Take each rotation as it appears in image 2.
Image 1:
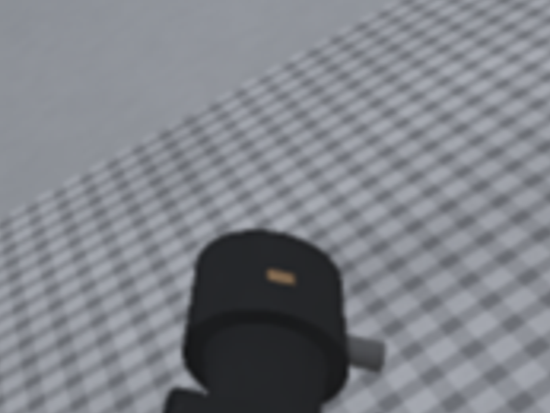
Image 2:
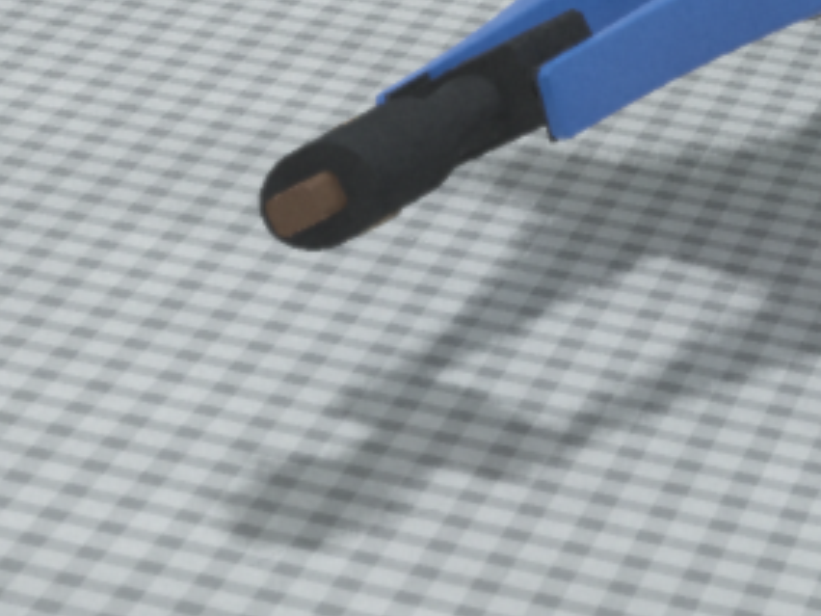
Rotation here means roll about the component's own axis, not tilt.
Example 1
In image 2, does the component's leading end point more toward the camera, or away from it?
toward

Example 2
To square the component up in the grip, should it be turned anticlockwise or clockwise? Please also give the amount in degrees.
clockwise, 13.7°

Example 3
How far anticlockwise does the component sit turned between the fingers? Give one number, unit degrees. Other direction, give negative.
13.7
